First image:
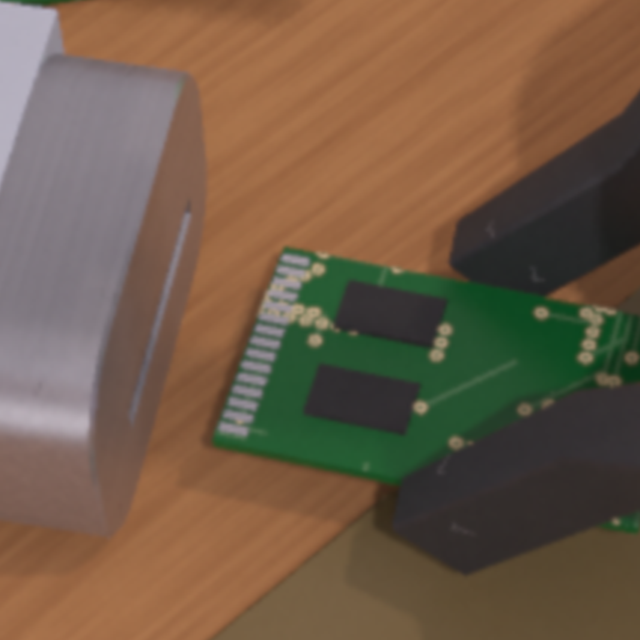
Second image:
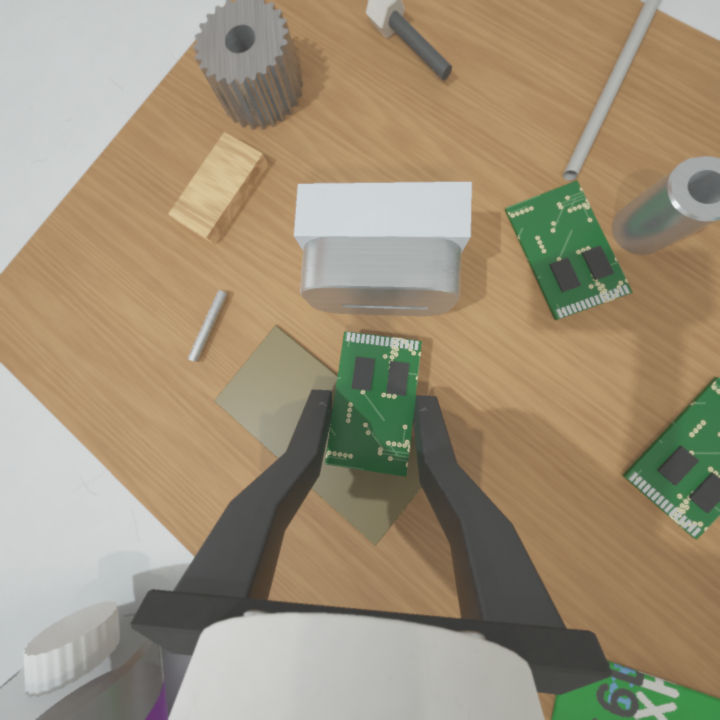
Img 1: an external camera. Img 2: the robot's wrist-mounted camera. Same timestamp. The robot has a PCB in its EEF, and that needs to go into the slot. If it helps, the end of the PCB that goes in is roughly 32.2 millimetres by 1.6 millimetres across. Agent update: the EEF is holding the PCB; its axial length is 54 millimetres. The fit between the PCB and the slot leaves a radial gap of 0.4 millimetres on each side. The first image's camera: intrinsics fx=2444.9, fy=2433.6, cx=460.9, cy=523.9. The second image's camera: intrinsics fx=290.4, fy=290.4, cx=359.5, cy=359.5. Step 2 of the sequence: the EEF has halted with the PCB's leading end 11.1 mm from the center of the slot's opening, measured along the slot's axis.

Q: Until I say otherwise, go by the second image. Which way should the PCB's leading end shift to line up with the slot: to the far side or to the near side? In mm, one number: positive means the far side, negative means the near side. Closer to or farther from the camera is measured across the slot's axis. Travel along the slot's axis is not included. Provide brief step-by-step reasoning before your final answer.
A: The second image: leading end at (382, 336), slot at (384, 307)
The first image: leading end at (248, 343), slot at (161, 309)
Let g be the gap along the axis, d the offset away from the second image's camera, and s the offset to the right in the second image
s ≈ 0.0 mm
In the second image it looks 11.9 mm out along the axis: 0.96 g + 0.27 d = 11.9
In the first image it looks 2.7 mm across the axis (down is positive): 0.59 d - 0.81 s = 2.7
Solving: g = 11.1 mm, d = 4.6 mm
Final answer: -4.6

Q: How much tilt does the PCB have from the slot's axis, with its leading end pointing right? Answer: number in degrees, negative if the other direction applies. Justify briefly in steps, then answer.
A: Leading end at (382, 336)
50 mm back along its center line: (366, 460)
If it were straight, that would be at (376, 460)
The difference has a component of 10.2 px left
At about 2.53 px/mm, that's 10.2 / 2.53 = 4.0 mm
Its tail end leans asin(4.0 / 50) = 5° that way, so its leading end points right
Final answer: +5

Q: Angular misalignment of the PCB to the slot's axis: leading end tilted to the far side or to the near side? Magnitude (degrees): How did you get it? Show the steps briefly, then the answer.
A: Leading end at (382, 336)
50 mm back along its center line: (366, 460)
If it were straight, that would be at (376, 460)
The difference has a component of 0.8 px to the near side
At about 0.63 px/mm, that's 0.8 / 0.63 = 1.3 mm
Its tail end leans asin(1.3 / 50) = 1° that way, so its leading end points to the far side
Final answer: Far side, 1°

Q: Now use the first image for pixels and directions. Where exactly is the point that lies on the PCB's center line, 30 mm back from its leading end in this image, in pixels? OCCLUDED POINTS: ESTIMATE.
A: (477, 389)

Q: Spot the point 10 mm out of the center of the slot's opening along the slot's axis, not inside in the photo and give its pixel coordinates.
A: (239, 320)

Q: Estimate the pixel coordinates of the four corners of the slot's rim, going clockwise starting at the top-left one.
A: (188, 202), (189, 213), (132, 421), (130, 411)

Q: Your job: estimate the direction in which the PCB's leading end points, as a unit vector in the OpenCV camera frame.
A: [-0.97, -0.20, 0.12]

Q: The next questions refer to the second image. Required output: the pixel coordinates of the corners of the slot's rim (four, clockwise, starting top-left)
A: (343, 305), (426, 307), (425, 309), (343, 306)

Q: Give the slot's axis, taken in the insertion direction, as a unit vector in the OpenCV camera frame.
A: [0.05, -0.99, 0.09]

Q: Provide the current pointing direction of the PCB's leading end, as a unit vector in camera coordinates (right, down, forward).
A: [0.14, -0.98, 0.11]

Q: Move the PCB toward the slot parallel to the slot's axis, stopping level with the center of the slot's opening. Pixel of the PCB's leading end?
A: (383, 310)

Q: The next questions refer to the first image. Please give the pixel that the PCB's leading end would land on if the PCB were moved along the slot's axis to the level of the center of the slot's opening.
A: (163, 331)

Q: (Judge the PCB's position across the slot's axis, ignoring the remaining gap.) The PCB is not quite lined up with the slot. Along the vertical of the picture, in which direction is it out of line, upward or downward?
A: Downward
